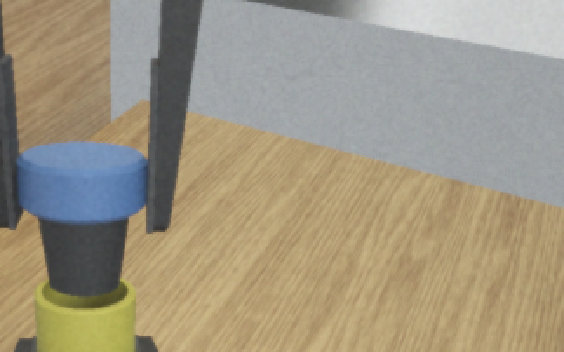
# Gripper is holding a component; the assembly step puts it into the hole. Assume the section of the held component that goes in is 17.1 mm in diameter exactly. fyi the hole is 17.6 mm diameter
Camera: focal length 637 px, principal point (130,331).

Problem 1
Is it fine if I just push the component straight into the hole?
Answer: Yes. It's lined up and straight, so slide it straight in.

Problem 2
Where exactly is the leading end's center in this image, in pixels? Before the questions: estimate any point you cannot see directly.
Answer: (84,282)

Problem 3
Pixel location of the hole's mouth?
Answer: (85,290)

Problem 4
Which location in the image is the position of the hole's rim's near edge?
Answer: (85,309)

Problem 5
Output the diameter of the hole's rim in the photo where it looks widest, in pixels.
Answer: 87

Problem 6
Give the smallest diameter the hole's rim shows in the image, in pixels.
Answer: 36

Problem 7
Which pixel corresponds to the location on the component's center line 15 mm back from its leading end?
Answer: (83,209)

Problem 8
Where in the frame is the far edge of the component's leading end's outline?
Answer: (84,268)

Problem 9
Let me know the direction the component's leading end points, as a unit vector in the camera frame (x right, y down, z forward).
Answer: [-0.02, 0.88, 0.47]

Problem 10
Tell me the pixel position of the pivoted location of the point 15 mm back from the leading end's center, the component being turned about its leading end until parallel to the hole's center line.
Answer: (83,209)

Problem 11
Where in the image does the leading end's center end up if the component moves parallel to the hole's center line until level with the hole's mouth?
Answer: (84,290)
